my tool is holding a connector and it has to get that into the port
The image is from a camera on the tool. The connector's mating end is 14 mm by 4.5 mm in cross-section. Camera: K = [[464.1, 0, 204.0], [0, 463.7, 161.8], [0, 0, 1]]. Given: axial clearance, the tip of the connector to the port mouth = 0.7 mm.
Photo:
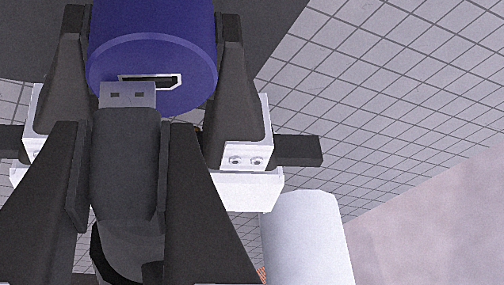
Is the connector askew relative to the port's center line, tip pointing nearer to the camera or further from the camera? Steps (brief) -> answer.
If it were straight, the connector would be seen about 52° from end-on
It's seen about 57° from end-on
Its back end leans 57 - 52 = 5° further from the camera, so its tip points nearer to the camera
Answer: Nearer
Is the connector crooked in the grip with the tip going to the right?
No
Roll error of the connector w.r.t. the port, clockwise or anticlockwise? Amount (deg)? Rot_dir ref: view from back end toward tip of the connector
Clockwise, 1°
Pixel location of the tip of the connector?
(128, 85)
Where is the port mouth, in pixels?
(150, 82)
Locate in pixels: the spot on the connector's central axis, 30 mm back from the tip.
(125, 193)
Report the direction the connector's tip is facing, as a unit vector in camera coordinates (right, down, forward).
[-0.04, -0.92, 0.39]
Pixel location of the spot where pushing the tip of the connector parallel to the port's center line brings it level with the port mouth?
(128, 83)
